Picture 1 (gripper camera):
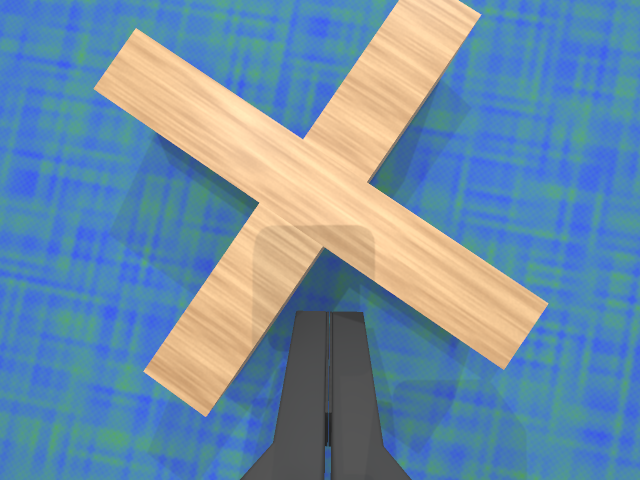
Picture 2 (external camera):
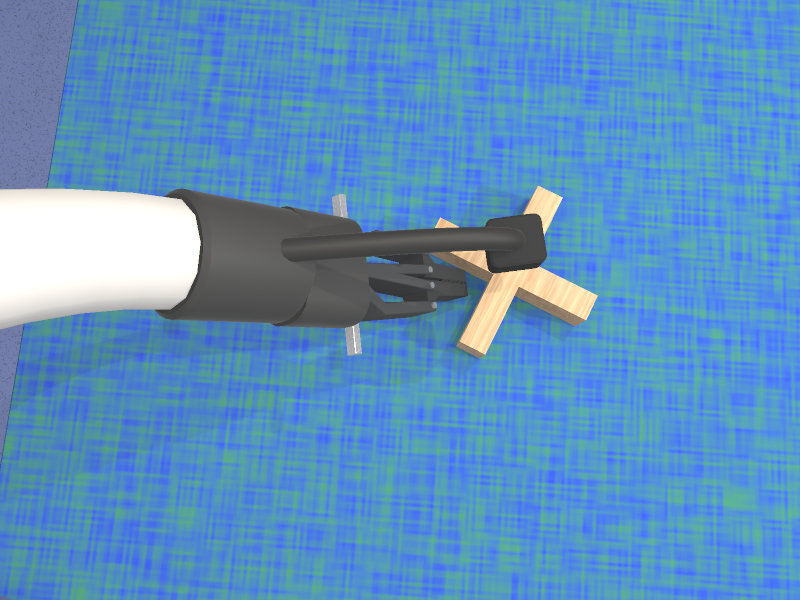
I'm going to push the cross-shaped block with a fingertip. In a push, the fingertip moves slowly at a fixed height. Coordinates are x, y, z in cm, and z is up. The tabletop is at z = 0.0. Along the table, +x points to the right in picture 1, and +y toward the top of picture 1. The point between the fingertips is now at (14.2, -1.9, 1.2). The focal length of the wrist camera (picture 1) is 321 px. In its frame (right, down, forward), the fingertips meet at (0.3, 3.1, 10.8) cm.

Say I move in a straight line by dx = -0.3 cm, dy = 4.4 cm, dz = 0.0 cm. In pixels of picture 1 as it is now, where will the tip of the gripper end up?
(319, 202)

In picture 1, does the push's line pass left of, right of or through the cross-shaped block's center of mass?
Through it

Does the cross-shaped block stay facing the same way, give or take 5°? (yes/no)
yes
